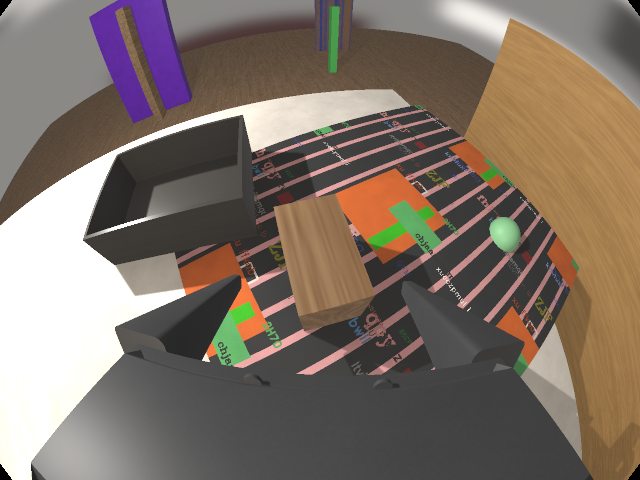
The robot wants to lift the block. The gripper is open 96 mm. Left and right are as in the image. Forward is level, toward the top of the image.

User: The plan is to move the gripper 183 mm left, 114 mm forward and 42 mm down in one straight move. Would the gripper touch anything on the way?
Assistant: Yes.

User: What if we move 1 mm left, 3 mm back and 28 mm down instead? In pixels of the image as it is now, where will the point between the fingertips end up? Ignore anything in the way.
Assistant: [319, 304]

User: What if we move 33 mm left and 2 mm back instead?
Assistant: [265, 288]

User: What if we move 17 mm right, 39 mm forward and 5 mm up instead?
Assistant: [347, 225]

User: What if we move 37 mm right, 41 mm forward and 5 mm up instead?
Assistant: [378, 223]
